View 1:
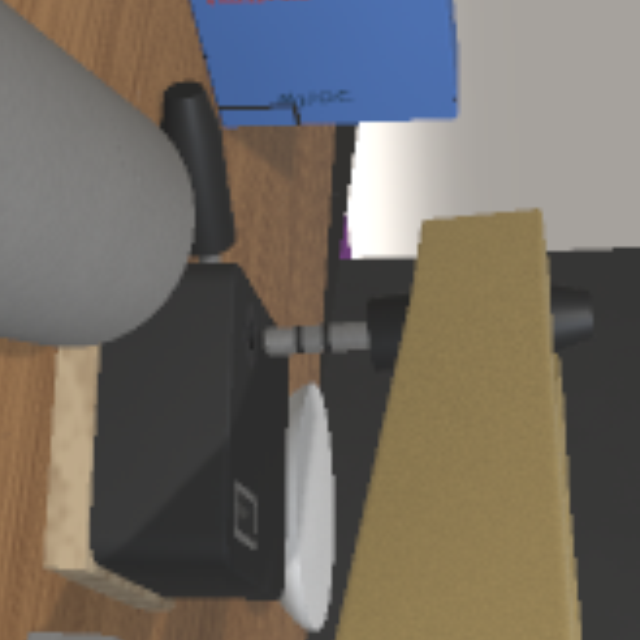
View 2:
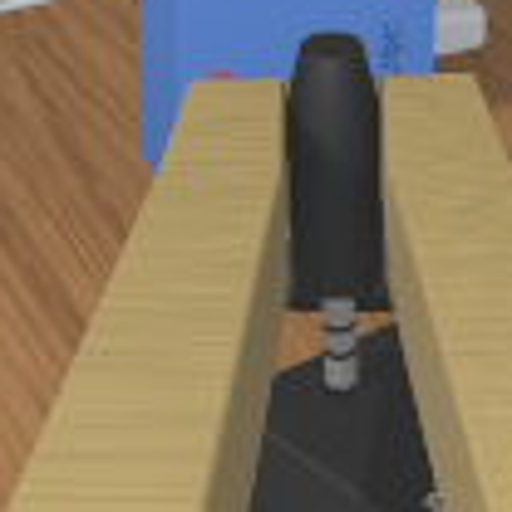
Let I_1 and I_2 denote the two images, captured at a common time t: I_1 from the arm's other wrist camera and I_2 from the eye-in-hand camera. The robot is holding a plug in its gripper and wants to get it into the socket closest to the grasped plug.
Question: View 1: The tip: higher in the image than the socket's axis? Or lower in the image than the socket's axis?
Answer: Lower
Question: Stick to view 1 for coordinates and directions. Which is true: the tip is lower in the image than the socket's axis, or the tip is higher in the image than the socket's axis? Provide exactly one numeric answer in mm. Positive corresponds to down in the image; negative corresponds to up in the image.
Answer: +0.9
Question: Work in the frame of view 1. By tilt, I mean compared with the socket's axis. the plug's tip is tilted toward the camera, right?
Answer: no
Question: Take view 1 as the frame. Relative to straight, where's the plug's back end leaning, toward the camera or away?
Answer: It's leaning toward the camera.
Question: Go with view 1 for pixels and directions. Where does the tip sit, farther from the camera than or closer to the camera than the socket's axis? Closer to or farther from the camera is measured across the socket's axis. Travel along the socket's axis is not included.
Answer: Closer
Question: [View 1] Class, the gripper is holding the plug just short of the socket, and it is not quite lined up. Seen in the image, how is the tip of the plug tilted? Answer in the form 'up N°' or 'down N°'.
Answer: down 3.2°
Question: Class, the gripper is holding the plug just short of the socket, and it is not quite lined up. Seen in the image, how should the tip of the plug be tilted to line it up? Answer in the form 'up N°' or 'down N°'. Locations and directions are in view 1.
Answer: up 3.2°
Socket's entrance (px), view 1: (250, 335)
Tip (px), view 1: (264, 342)
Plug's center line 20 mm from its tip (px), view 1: (421, 330)
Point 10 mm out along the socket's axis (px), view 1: (327, 334)
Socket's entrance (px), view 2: (341, 388)
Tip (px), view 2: (341, 383)
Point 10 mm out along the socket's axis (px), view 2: (344, 314)
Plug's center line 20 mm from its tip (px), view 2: (336, 228)
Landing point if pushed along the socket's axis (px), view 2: (340, 398)
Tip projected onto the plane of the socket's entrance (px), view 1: (248, 342)
